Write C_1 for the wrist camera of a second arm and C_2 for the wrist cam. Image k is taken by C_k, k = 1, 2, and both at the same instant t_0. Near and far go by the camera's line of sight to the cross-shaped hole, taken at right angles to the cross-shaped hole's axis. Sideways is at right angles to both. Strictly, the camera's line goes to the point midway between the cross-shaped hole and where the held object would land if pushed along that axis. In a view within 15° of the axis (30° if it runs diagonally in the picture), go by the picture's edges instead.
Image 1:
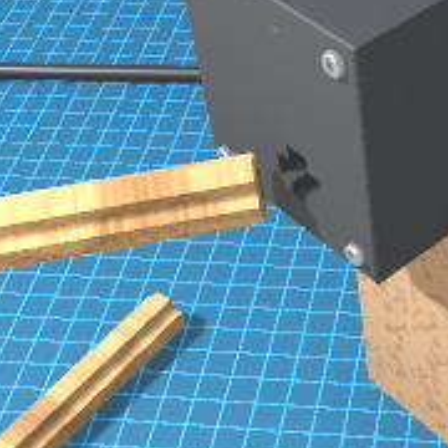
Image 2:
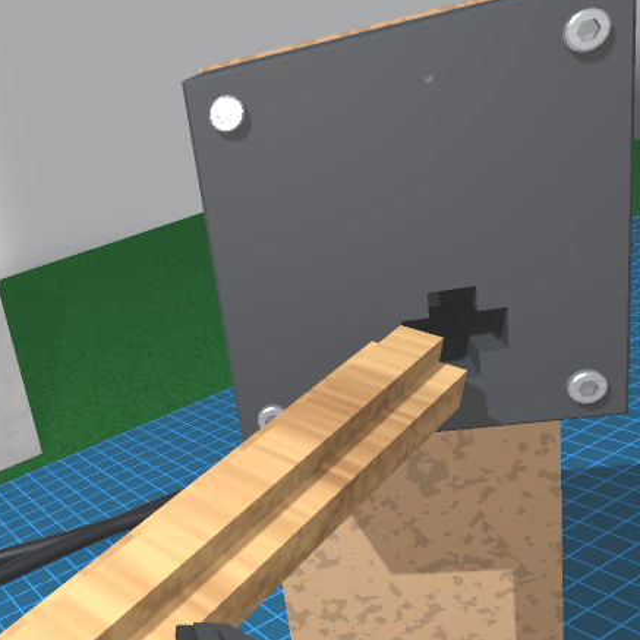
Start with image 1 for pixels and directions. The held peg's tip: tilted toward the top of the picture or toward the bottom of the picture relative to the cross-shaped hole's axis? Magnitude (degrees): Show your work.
Tip at x=261, y=187
50 mm back along its center line: x=15, y=230
If it were straight, that would be at x=47, y=318
The difference has a component of 96.4 px toward the top of the picture
At about 5.22 px/mm, that's 96.4 / 5.22 = 18.5 mm
Its back end leans asin(18.5 / 50) = 22° that way, so its tip points toward the bottom of the picture
Answer: 22° down
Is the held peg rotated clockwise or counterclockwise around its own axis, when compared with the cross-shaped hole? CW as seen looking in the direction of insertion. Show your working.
Across its tip, its midline runs from x=257, y=163 to x=264, y=212
Matched to the cross-shaped hole, that would run from x=258, y=167 to x=263, y=207
So it's rolled about 13° clockwise
Answer: Clockwise
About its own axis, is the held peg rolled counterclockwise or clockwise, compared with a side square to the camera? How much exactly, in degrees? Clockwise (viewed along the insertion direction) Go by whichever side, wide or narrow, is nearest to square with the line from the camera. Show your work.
Across its tip, its midline runs from x=257, y=163 to x=264, y=212
Square to the camera, that would run from x=255, y=157 to x=266, y=216
So it's rolled about 35° counterclockwise
Answer: 35° counterclockwise
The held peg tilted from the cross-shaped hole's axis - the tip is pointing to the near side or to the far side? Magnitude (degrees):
27° to the near side
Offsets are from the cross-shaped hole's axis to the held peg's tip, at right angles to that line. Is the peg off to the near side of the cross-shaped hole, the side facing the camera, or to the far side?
far
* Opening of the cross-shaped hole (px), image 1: x=300, y=177
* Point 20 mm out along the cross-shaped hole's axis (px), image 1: x=220, y=227
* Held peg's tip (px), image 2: x=416, y=371
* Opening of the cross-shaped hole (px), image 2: x=454, y=335
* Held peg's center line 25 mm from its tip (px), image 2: x=321, y=455
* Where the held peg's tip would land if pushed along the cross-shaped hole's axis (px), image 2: x=411, y=357
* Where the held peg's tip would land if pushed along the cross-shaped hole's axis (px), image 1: x=283, y=173
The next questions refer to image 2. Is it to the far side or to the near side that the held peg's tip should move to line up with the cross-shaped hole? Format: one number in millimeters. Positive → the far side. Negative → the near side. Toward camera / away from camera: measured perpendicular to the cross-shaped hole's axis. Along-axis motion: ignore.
-0.6
